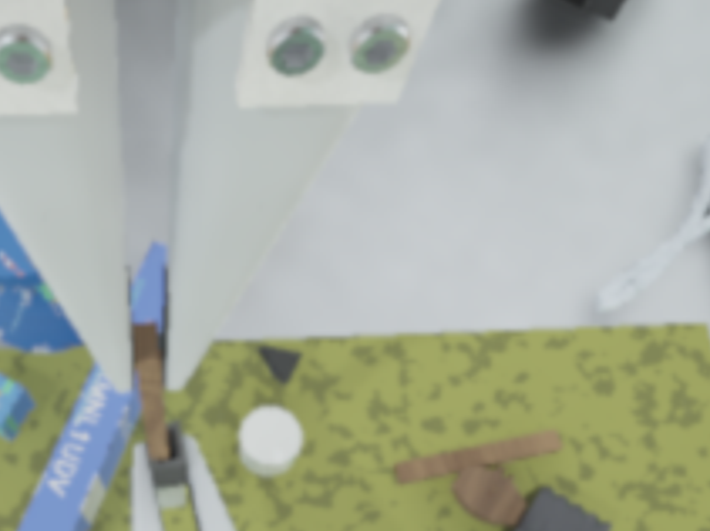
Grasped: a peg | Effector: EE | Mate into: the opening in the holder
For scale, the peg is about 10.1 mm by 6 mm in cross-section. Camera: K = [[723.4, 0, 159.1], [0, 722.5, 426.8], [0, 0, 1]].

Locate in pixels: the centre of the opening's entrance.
(166,444)
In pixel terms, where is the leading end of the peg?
(158,444)
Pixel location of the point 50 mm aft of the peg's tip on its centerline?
(151,388)
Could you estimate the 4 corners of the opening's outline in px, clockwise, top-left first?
(153,430), (174,427), (180,458), (159,461)
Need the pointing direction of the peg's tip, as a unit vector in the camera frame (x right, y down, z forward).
[0.03, 0.32, 0.95]
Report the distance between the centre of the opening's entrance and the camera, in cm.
24.9 cm
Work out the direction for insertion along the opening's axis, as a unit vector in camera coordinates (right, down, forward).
[0.01, 0.35, 0.94]
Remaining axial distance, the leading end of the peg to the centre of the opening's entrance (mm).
Can't tell exactly at this size: probably 0 to 16 mm. A closer look would settle it.
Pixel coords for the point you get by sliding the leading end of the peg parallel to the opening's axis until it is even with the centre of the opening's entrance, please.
(158,451)
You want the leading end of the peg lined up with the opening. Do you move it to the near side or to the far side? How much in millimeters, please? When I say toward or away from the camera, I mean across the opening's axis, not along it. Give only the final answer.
far side, 2.5 mm
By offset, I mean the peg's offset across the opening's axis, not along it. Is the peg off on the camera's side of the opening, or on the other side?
the camera's side
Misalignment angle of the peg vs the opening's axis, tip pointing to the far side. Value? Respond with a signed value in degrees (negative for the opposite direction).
+1
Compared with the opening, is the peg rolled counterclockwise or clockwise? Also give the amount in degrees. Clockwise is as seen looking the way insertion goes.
Unclear from this view: somewhere between 17 degrees clockwise and 12 degrees counterclockwise. I'd look again from closer, or from another side.
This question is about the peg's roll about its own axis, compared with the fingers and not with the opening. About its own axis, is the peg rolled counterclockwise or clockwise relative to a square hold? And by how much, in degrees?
Can't tell exactly from this view: somewhere between 12 degrees clockwise and 17 degrees counterclockwise. I'd look again from closer, or from another side.
